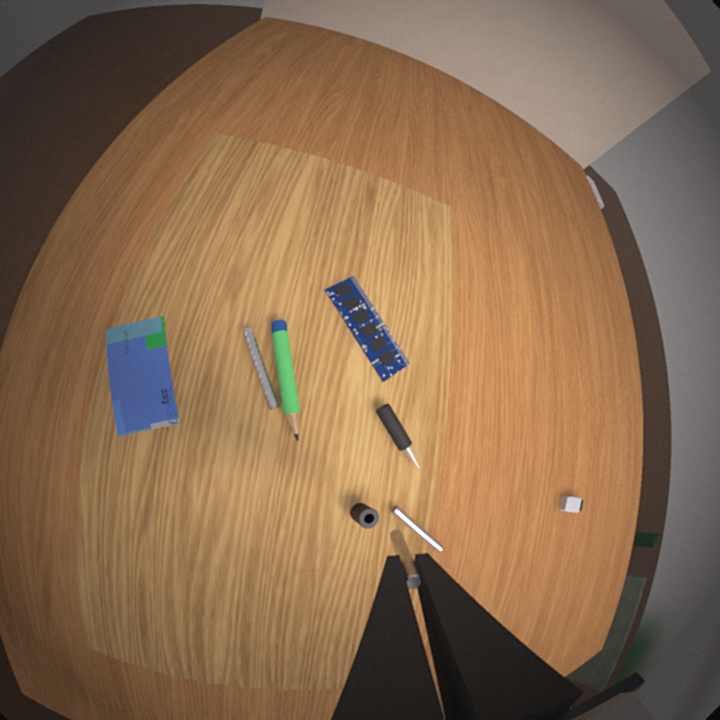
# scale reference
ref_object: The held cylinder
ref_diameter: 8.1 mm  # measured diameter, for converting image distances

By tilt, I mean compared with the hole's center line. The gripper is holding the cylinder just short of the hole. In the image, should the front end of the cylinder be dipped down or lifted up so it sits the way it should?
down

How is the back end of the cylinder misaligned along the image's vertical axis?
Tilted down

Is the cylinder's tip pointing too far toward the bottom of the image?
No

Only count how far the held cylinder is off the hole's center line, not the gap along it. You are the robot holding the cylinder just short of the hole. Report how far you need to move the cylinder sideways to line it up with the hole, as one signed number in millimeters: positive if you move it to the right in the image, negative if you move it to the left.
-2.7 mm

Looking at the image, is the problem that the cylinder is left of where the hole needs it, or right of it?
It's right of it.

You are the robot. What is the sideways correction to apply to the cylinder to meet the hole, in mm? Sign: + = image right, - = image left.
-2.7 mm

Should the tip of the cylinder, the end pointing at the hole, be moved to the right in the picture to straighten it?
No

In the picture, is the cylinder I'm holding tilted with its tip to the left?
No

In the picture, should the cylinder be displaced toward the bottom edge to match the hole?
No

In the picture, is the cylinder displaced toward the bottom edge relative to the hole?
Yes

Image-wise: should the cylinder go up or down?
Up
